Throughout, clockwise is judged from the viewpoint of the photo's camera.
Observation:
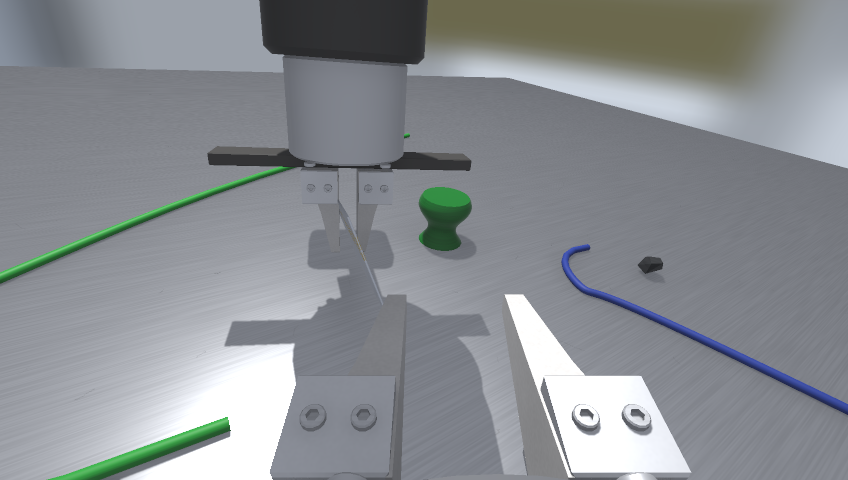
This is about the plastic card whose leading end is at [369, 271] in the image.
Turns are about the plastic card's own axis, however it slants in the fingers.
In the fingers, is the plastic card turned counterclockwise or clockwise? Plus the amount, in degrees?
counterclockwise, 20 deg
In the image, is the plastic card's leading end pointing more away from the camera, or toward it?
toward
